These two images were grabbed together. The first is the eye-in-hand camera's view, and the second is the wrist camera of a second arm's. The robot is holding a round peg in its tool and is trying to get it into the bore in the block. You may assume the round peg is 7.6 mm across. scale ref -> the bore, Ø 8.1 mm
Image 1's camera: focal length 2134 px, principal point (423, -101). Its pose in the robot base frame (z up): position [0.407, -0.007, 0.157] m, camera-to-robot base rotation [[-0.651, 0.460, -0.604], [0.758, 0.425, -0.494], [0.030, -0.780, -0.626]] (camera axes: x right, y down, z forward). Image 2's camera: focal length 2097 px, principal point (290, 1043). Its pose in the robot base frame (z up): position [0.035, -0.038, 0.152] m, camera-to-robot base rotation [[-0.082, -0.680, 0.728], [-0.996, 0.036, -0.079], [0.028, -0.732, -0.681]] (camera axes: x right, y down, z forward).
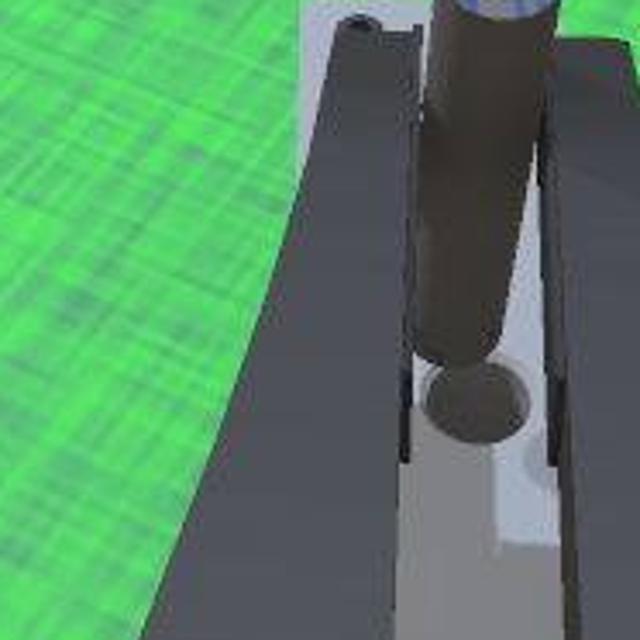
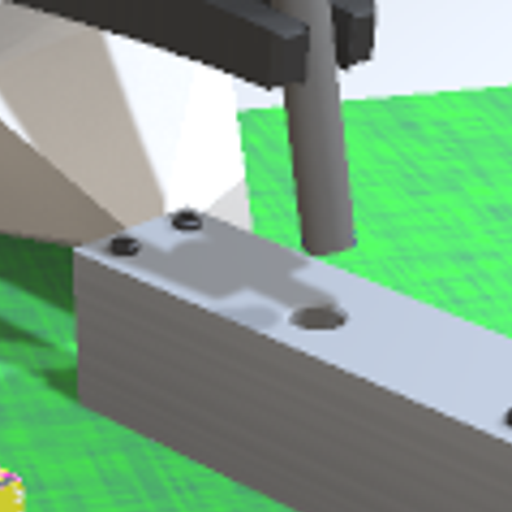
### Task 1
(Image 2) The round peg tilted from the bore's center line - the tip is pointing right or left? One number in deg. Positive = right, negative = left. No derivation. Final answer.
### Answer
9
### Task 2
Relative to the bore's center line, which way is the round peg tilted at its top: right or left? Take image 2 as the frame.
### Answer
left
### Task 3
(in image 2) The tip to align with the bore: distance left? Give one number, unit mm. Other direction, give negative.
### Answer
1.4
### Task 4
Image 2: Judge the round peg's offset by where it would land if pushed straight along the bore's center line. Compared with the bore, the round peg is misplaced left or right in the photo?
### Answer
Right
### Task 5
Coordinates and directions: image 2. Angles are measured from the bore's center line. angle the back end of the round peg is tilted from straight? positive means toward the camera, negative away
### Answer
-6°
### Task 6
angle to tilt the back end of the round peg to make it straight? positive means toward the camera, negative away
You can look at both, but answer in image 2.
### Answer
+6°
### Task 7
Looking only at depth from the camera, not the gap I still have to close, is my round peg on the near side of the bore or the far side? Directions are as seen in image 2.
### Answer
It's on the far side.
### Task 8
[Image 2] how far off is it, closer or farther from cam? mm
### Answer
farther, 2.1 mm
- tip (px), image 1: (451, 321)
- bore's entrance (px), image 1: (479, 396)
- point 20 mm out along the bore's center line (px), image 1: (492, 216)
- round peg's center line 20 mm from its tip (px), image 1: (472, 174)
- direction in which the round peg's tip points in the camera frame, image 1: [-0.06, 0.64, 0.76]
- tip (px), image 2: (329, 246)
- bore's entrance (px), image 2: (316, 316)
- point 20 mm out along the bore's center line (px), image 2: (322, 172)
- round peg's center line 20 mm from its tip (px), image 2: (311, 93)
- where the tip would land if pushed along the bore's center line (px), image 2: (326, 310)
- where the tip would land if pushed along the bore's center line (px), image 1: (447, 399)
